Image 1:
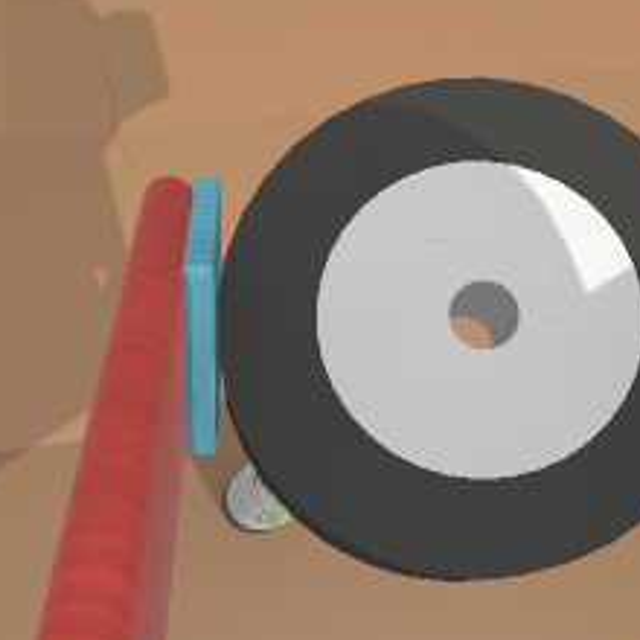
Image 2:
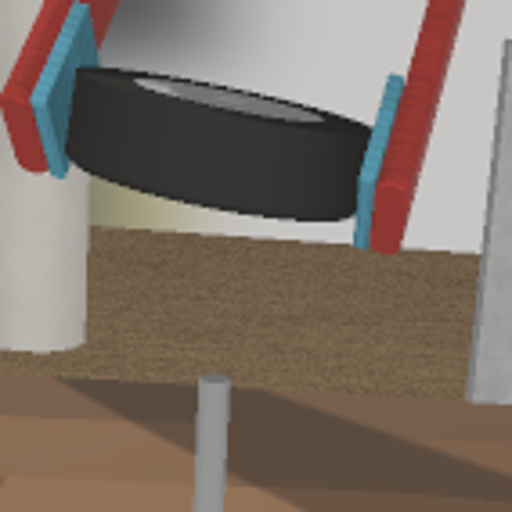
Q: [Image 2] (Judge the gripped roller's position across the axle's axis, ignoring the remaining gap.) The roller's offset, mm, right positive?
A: -1 mm
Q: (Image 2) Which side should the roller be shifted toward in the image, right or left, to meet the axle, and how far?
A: Right, 1 mm
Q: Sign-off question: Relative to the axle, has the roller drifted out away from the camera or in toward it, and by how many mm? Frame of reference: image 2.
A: In toward the camera, 1 mm
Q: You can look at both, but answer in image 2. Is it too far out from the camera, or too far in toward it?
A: Too far in toward the camera, 1 mm.
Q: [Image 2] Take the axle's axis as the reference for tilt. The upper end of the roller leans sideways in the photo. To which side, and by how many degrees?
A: Right, 7°
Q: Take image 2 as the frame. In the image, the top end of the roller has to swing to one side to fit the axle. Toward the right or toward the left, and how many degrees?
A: Toward the left, 7°
